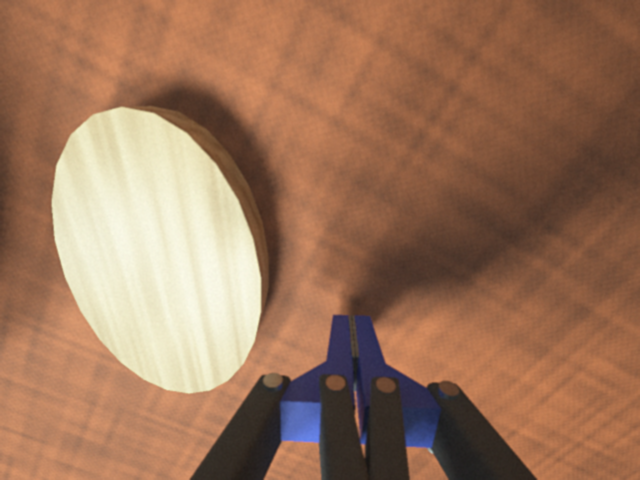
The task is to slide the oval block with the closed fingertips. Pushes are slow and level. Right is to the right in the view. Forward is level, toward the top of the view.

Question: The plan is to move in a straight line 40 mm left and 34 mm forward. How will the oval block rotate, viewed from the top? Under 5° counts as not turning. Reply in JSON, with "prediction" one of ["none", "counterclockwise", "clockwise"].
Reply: {"prediction": "counterclockwise"}

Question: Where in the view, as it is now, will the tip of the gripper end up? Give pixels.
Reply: (222, 238)
